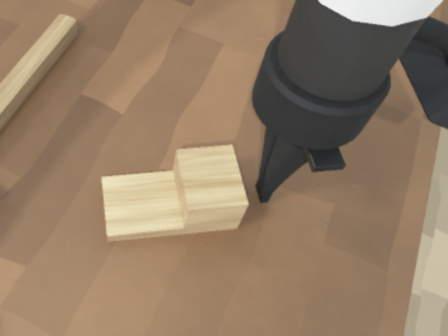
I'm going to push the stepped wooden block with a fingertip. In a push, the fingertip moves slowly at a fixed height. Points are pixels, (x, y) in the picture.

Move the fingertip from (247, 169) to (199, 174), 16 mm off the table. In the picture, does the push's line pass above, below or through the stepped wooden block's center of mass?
Above it

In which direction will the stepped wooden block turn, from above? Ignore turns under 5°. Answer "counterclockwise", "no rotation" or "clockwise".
counterclockwise
